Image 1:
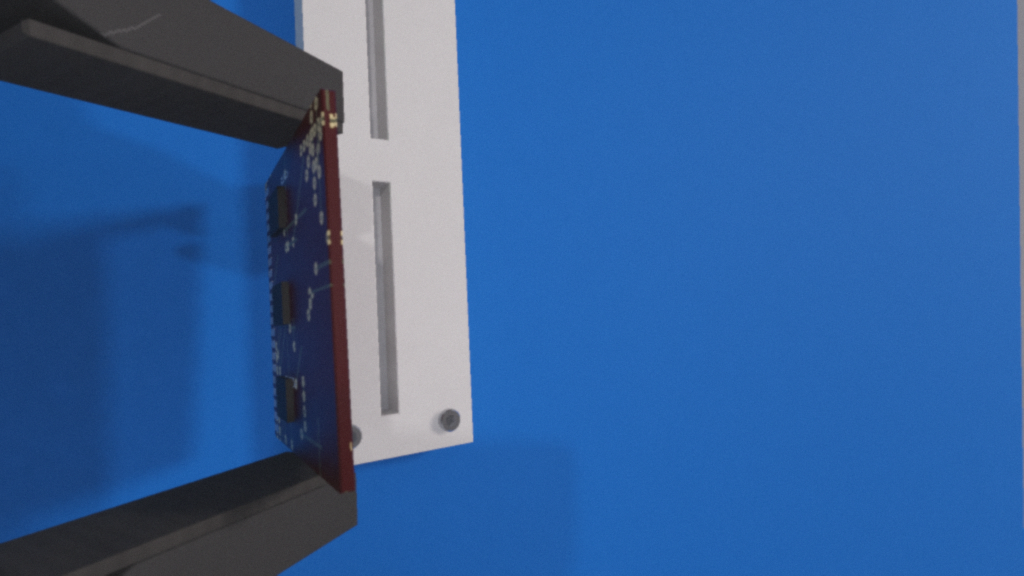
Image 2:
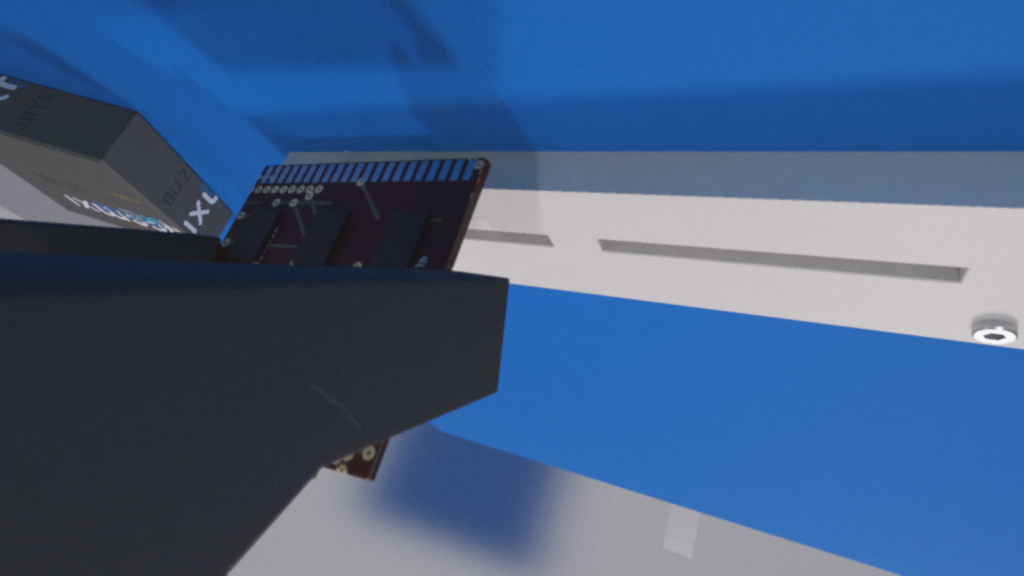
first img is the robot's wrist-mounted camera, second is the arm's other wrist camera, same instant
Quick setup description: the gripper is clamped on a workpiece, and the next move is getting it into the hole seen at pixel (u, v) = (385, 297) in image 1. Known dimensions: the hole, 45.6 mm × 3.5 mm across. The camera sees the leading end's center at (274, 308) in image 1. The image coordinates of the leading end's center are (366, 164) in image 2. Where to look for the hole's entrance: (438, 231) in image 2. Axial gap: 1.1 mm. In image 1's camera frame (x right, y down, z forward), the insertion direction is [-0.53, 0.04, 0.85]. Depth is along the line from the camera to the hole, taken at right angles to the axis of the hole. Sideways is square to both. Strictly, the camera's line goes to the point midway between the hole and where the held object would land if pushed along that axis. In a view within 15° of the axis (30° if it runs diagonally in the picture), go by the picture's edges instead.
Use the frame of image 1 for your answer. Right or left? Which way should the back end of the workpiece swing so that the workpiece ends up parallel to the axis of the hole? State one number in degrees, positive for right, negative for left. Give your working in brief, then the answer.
Leading end at (274, 308)
30 mm back along its center line: (311, 295)
If it were straight, that would be at (312, 306)
The difference has a component of 1.1 px left
At about 8.11 px/mm, that's 1.1 / 8.11 = 0.1 mm
Its back end leans asin(0.1 / 30) = 0° that way
Final answer: 0
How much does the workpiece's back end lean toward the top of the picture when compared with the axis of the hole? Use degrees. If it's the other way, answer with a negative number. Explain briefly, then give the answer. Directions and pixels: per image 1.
Leading end at (274, 308)
30 mm back along its center line: (311, 295)
If it were straight, that would be at (312, 306)
The difference has a component of 10.7 px toward the top of the picture
At about 7.8 px/mm, that's 10.7 / 7.8 = 1.4 mm
Its back end leans asin(1.4 / 30) = 3° that way, so its leading end points toward the bottom of the picture
Final answer: +3
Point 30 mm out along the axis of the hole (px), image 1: (452, 292)
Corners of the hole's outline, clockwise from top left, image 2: (342, 219), (547, 235), (553, 247), (352, 229)
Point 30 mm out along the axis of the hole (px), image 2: (371, 384)
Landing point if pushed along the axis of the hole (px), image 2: (369, 158)
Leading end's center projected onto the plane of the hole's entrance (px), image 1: (273, 308)
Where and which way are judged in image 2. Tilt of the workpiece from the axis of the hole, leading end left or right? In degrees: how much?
Left, 2 degrees
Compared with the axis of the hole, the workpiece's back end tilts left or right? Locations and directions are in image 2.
Right
